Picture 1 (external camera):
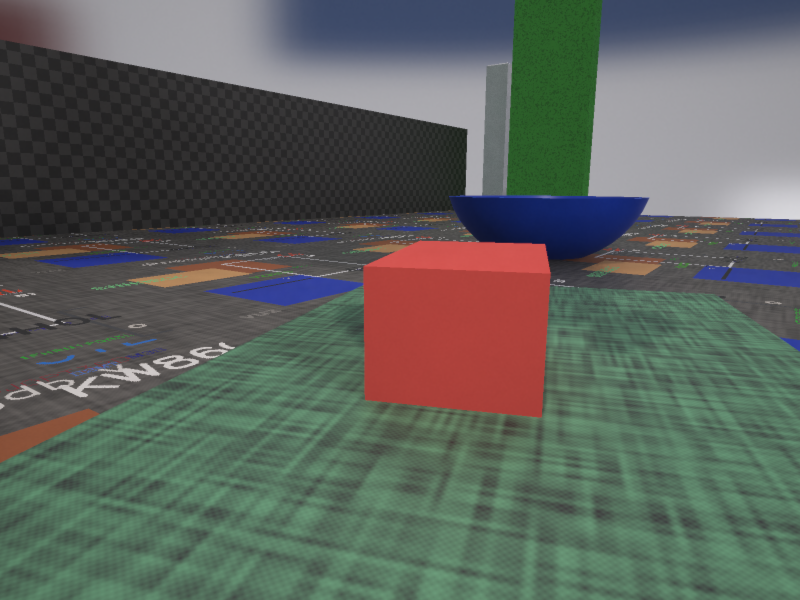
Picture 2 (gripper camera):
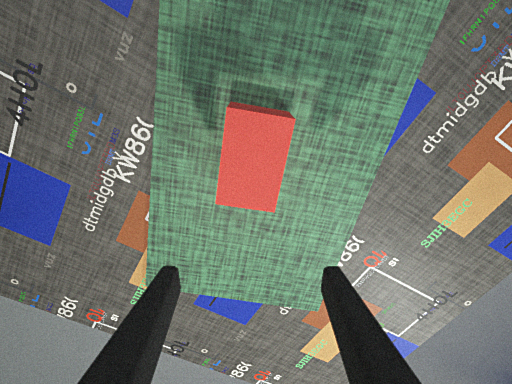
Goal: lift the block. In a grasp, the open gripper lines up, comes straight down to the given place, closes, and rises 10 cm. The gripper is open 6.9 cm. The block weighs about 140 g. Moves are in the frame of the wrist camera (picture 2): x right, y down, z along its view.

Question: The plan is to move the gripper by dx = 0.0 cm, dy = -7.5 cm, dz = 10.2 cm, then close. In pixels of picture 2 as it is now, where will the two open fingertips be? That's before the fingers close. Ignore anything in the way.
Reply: [213, 154] and [292, 154]

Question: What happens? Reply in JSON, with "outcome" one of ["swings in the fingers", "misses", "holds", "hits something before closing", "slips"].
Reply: {"outcome": "holds"}
